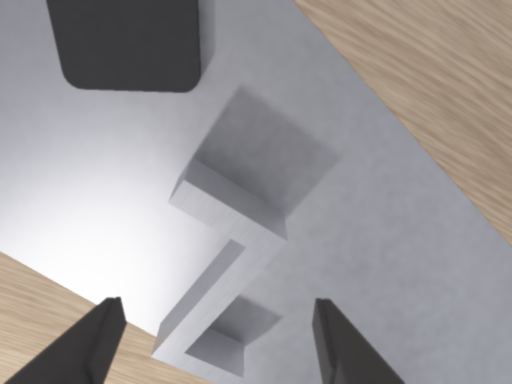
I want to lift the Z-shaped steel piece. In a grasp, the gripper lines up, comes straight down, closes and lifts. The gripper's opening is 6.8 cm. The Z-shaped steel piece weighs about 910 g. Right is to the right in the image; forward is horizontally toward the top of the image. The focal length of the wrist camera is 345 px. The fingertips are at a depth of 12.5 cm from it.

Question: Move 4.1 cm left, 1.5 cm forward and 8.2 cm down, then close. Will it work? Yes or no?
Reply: No

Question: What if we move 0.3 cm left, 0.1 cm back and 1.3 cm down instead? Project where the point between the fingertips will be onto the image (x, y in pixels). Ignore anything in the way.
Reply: (214, 286)

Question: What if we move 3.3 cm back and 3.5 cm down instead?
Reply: (229, 301)
